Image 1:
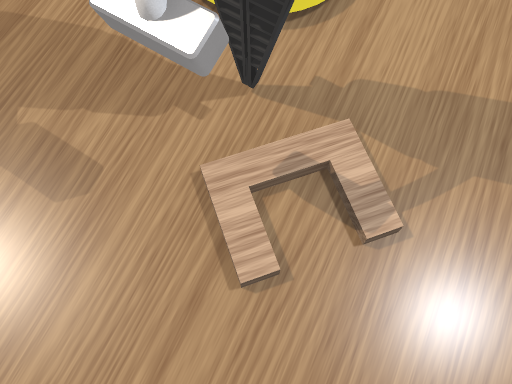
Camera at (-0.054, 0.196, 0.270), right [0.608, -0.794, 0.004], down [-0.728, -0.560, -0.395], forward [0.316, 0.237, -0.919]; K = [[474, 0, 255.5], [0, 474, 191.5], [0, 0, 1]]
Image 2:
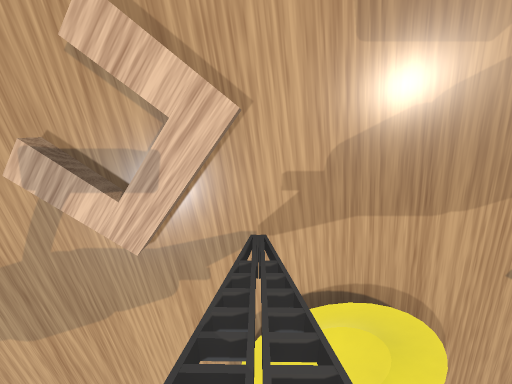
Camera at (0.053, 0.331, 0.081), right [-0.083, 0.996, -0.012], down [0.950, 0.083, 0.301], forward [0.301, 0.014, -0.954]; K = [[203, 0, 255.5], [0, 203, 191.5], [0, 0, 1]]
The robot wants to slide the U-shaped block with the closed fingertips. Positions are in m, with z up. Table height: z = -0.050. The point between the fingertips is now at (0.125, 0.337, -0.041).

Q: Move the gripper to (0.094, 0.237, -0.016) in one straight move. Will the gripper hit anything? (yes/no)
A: no
